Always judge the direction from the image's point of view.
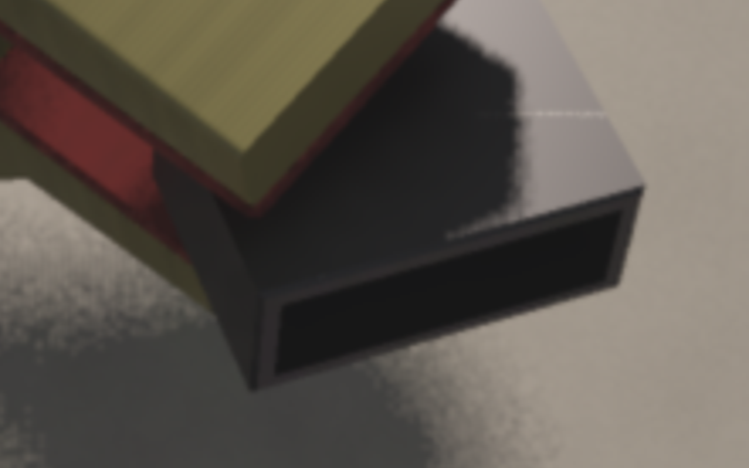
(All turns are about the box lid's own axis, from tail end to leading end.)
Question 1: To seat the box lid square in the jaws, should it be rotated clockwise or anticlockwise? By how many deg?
13 degrees anticlockwise
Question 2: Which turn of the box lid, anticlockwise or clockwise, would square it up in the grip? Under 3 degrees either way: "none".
Anticlockwise
